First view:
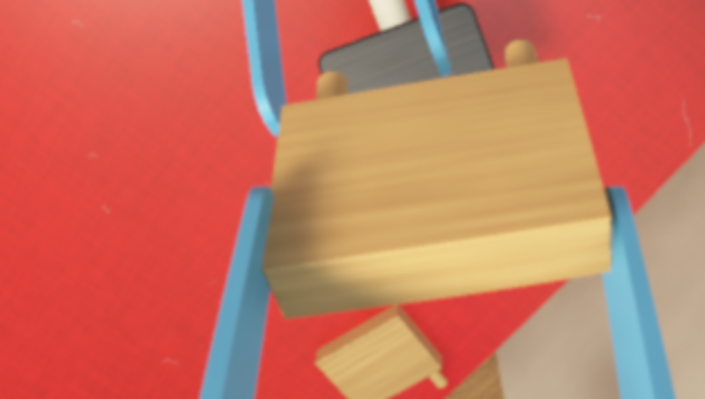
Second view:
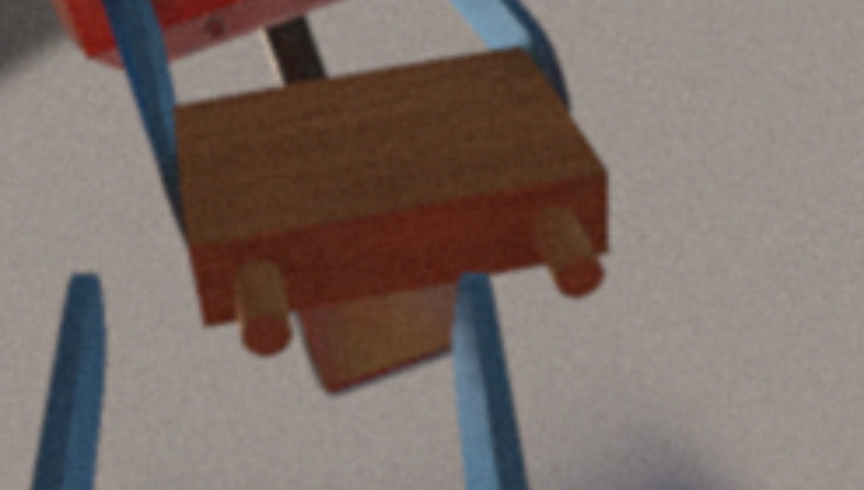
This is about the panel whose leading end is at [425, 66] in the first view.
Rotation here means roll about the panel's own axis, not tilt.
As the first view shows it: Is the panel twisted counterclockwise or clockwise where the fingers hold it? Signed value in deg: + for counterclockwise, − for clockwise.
+9.5
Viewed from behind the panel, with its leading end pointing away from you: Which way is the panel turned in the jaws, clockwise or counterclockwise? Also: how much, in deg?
Counterclockwise, 9.5 degrees
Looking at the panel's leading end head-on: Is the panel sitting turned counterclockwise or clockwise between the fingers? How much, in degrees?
Clockwise, 9.5 degrees
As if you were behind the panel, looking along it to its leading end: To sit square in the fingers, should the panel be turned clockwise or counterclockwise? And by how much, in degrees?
Clockwise, 9.5 degrees
